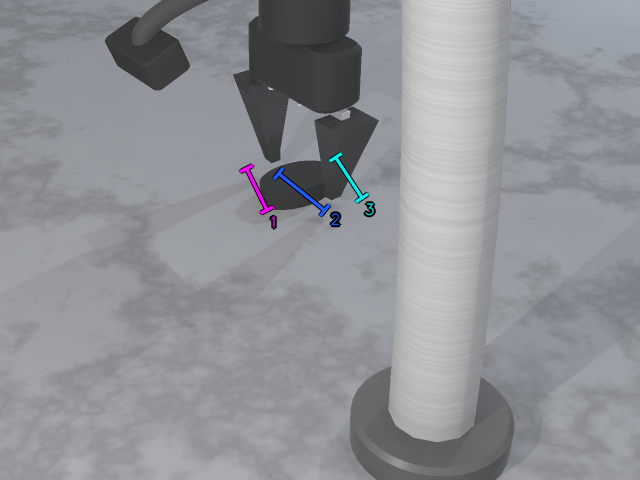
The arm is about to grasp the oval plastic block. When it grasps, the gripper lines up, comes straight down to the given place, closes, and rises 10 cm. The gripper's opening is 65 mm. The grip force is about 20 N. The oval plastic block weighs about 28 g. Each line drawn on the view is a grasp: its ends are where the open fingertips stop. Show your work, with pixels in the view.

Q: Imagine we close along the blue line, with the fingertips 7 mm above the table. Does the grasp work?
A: Open fingertips: (278, 173) and (324, 210)
Way in: clear.
The fingers overlap it by 8 mm from their tips.
Width at the pads: 40 mm
Once gripped, the pads press on it head-on.
Weight: about 28 g
Center of mass: (296, 184), 2 mm horizontally from the middle of where it's gripped
The pads can hold that.
Answer: Yes.
